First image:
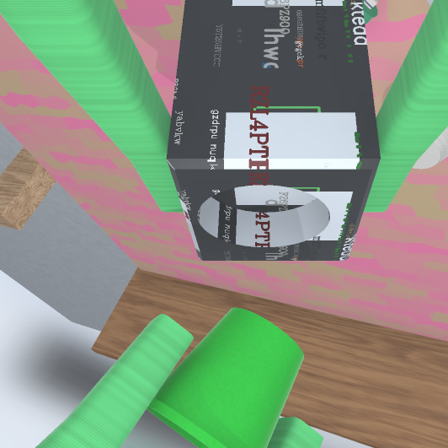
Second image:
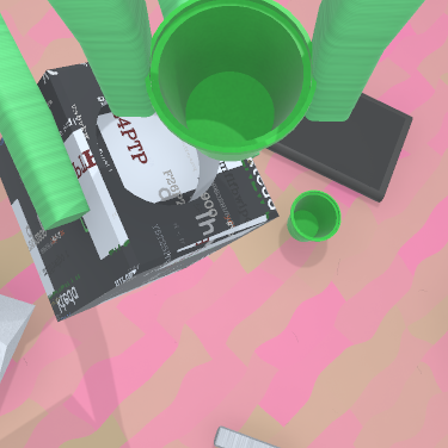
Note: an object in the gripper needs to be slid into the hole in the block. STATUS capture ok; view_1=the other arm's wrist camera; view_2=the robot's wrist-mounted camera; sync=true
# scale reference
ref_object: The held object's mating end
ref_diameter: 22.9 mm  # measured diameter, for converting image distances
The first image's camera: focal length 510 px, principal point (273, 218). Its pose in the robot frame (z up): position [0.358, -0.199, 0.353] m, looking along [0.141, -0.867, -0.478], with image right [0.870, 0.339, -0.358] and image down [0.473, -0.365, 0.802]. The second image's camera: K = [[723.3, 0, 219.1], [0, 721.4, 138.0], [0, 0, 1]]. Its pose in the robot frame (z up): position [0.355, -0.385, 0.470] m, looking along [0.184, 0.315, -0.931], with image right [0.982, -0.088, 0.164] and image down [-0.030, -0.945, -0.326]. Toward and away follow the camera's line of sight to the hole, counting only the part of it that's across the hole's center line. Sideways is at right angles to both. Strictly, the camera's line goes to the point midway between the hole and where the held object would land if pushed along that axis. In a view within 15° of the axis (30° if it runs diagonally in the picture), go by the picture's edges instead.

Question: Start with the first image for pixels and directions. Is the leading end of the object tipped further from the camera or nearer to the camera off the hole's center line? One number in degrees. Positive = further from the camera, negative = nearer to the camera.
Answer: 3

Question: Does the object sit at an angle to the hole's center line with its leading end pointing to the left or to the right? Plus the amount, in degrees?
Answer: right, 32°

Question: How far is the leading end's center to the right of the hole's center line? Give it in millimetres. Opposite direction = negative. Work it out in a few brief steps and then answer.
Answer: Leading end at (266, 334), hole at (264, 219)
Gap along the axis ≈ 30.4 mm
Pushed straight in, it lands at (266, 230)
Its miss has a component of 2.9 px to the right
Scale that way ≈ 3.52 px/mm
Offset = 2.9 / 3.52 = 0.8 mm
Answer: 0.8

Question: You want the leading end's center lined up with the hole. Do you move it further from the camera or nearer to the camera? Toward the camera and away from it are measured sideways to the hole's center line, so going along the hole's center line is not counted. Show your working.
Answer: The first image: leading end at (266, 334), hole at (264, 219)
The second image: leading end at (229, 114), hole at (160, 140)
Let g be the gap along the axis, d the offset away from the first image's camera, and s the offset to the right in the first image
s ≈ 0.8 mm
In the first image it looks 30.0 mm out along the axis: 0.88 g + 0.47 d = 30.0
In the second image it looks 6.4 mm across the axis (down is positive): 0.92 d + 0.39 s = 6.4
Solving: g = 30.6 mm, d = 6.6 mm
Answer: nearer
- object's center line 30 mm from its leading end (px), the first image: (198, 440)
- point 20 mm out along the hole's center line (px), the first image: (263, 288)
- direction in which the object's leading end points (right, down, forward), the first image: [0.53, -0.73, 0.44]
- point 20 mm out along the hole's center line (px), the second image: (195, 109)
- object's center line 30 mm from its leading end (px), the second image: (230, 70)
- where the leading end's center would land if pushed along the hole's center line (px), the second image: (172, 161)
